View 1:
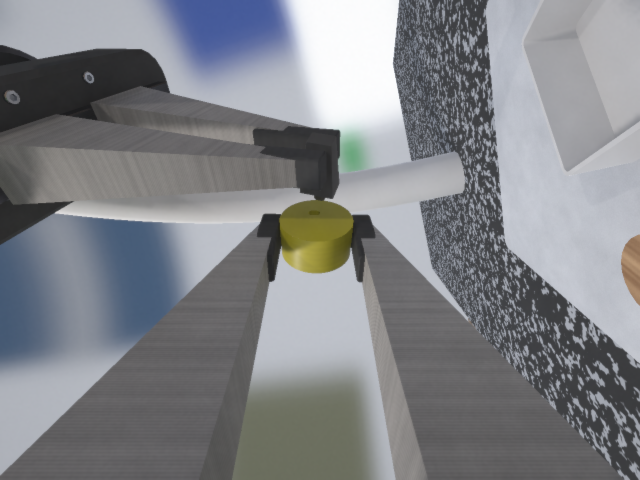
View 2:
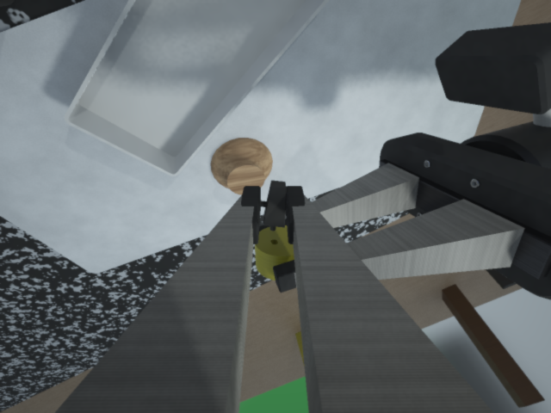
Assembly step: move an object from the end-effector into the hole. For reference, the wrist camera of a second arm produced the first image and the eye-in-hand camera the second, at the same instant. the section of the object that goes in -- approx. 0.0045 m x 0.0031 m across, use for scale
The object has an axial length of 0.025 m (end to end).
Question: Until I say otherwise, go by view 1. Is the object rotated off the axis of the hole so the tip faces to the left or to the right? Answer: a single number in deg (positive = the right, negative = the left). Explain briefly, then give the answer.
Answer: Tip at [319, 198]
20 mm back along its center line: [320, 153]
If it were straight, that would be at [320, 149]
The difference has a component of 0.3 px to the right
At about 2.8 px/mm, that's 0.3 / 2.8 = 0.1 mm
Its rear end leans asin(0.1 / 20) = 0° that way
=> 0

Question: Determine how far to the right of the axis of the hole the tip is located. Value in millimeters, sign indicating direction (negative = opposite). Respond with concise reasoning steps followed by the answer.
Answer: Tip at [319, 198], hole at [314, 212]
Gap along the axis ≈ 6.9 mm
Pushed straight in, it lands at [319, 212]
Its miss has a component of 5.3 px to the right
Scale that way ≈ 2.43 px/mm
Offset = 5.3 / 2.43 = 2.2 mm
=> 2.2

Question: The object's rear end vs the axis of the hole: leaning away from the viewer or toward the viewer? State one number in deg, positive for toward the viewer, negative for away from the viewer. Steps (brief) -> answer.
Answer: Tip at [319, 198]
20 mm back along its center line: [320, 153]
If it were straight, that would be at [320, 149]
The difference has a component of 2.9 px toward the viewer
At about 1.11 px/mm, that's 2.9 / 1.11 = 2.6 mm
Its rear end leans asin(2.6 / 20) = 7° that way, so its tip points away from the viewer
=> 7
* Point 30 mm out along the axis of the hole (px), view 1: [314, 141]
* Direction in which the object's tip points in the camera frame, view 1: [-0.02, 0.70, 0.71]
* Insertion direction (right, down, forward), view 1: [-0.02, 0.79, 0.61]
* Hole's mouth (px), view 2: [274, 241]
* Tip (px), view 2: [272, 228]
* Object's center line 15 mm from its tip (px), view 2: [276, 203]
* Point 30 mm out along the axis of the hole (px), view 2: [273, 190]
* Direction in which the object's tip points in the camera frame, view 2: [-0.11, 0.90, 0.42]
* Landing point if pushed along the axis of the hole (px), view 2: [273, 239]
